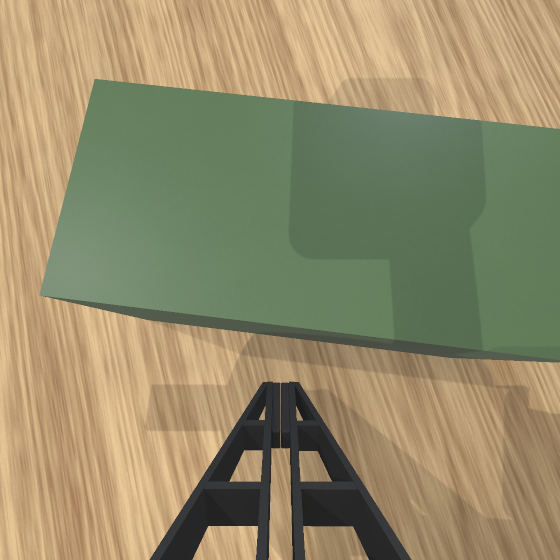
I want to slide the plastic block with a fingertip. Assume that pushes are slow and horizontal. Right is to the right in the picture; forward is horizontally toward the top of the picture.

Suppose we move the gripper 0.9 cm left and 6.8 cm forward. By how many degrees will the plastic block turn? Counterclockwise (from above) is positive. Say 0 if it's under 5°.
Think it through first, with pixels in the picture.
The push goes from (280, 390) to (255, 183).
In the picture, it goes mostly up.
The center of mass is at (311, 249). Projected to the push's height, it's at (307, 260).
The push's line passes left of the center of mass.
Pushing up, left of the center of mass, turns it clockwise.
Answer: -42

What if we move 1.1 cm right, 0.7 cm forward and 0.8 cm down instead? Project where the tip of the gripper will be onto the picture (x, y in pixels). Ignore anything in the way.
(312, 366)

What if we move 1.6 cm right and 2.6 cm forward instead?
(329, 305)

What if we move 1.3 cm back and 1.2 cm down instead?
(280, 427)
